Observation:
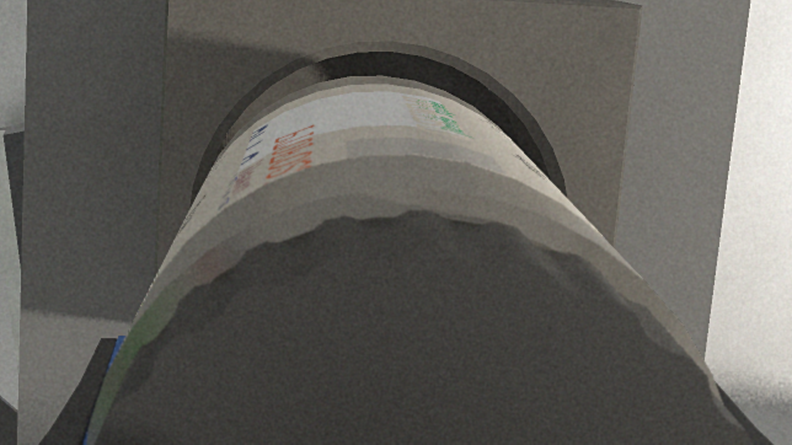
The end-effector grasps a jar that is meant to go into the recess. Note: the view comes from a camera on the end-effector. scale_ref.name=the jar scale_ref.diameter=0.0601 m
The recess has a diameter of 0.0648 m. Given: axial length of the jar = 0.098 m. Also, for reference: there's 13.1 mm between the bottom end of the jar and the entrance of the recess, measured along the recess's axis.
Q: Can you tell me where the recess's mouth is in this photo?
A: [377, 230]

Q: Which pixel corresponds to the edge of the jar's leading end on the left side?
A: [206, 274]

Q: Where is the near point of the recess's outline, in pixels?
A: [349, 55]

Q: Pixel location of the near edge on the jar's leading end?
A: [342, 88]

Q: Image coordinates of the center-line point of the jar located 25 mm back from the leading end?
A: [375, 298]

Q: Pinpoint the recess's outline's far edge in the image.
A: [404, 397]

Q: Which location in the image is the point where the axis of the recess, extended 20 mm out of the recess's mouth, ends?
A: [383, 262]

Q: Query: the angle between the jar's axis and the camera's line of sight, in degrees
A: 16.3

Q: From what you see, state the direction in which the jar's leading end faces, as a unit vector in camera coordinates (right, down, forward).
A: [0.06, -0.15, 0.99]

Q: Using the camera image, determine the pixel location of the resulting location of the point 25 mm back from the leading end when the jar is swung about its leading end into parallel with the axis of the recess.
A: [375, 298]

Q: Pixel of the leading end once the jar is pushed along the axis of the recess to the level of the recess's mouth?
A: [365, 230]

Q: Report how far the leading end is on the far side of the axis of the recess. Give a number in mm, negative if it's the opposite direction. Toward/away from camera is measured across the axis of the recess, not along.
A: 0

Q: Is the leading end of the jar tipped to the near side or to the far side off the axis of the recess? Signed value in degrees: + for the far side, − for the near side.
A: 0.0
